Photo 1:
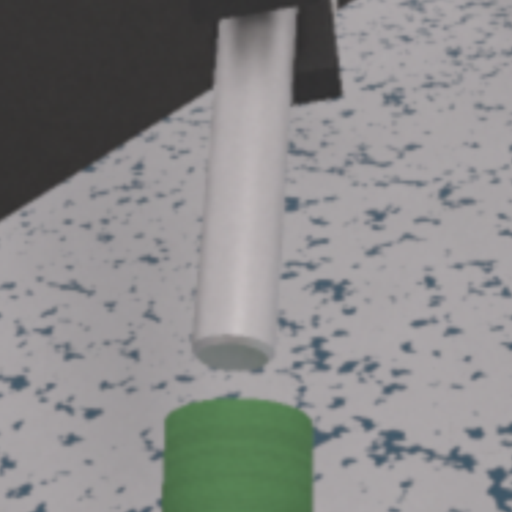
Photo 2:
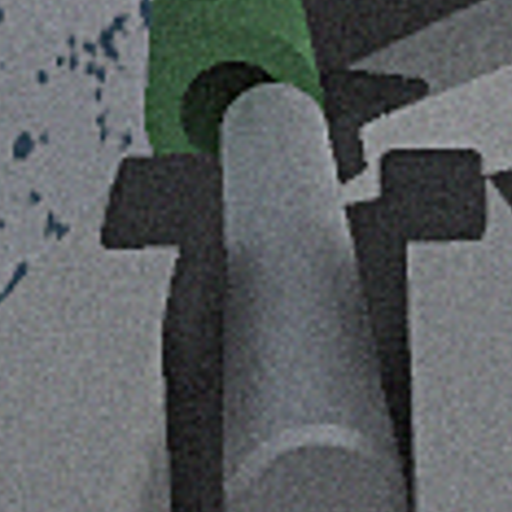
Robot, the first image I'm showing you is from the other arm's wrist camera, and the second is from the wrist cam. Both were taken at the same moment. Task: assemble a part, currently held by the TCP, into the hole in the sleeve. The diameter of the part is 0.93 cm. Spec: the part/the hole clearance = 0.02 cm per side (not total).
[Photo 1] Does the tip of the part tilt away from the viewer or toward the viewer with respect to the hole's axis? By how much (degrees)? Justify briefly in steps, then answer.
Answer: Tip at (232, 358)
30 mm back along its center line: (250, 123)
If it were straight, that would be at (237, 122)
The difference has a component of 0.1 px toward the viewer
At about 4.71 px/mm, that's 0.1 / 4.71 = 0.0 mm
Its tail end leans asin(0.0 / 30) = 0° that way
Final answer: 0°

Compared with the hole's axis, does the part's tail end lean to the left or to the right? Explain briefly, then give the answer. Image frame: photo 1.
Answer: Tip at (232, 358)
30 mm back along its center line: (250, 123)
If it were straight, that would be at (237, 122)
The difference has a component of 13.0 px to the right
At about 8.51 px/mm, that's 13.0 / 8.51 = 1.5 mm
Its tail end leans asin(1.5 / 30) = 3° that way, so its tip points to the left
Final answer: Right

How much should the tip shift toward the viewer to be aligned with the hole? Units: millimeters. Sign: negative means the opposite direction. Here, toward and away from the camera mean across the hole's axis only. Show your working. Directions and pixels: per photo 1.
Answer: Photo 1: tip at (232, 358), hole at (238, 424)
Photo 2: tip at (273, 133), hole at (233, 112)
Let g be the gap along the axis, d the offset away from photo 1's camera, and s the offset to the right in photo 1
s ≈ -0.8 mm
In photo 1 it looks 7.2 mm out along the axis: 0.94 g - 0.34 d = 7.2
In photo 2 it looks 3.3 mm across the axis (right is positive): -0.99 d - 0.17 s = 3.3
Solving: g = 6.5 mm, d = -3.2 mm
Final answer: -3.2
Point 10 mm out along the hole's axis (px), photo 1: (240, 340)
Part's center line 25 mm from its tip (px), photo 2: (282, 215)
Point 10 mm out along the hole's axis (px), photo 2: (236, 146)
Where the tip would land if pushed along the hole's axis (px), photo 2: (270, 112)
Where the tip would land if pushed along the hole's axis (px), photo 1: (231, 413)

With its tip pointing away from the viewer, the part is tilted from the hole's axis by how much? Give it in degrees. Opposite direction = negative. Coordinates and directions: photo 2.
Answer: 3

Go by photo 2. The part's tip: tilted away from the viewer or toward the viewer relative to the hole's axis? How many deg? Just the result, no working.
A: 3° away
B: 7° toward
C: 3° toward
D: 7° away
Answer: A
